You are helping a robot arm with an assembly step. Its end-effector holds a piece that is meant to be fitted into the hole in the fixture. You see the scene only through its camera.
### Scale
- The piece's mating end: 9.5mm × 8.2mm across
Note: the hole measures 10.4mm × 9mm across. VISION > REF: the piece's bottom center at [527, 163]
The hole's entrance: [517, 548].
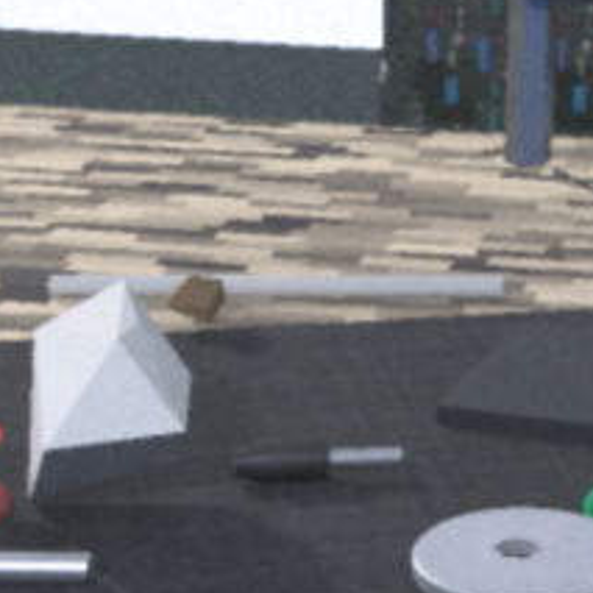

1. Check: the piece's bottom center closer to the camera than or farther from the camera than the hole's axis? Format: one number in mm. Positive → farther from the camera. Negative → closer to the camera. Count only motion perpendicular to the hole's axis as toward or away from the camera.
3
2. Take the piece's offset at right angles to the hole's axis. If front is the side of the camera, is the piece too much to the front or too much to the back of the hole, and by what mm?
Too much to the back, 3 mm.
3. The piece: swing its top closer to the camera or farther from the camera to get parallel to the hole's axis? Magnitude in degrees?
0°
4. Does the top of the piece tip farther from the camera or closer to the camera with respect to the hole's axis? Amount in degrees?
0°
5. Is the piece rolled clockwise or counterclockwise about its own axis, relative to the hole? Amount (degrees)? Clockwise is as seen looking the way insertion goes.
Hard to tell from this view: somewhere between 2° clockwise and 26° counterclockwise. I'd look again from closer, or from another side.
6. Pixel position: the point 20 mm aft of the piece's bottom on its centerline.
[531, 64]
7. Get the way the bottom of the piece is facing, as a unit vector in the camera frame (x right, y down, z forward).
[-0.04, 0.99, 0.15]
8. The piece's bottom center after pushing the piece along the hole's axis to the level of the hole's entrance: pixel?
[517, 542]
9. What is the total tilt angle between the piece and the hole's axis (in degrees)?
1
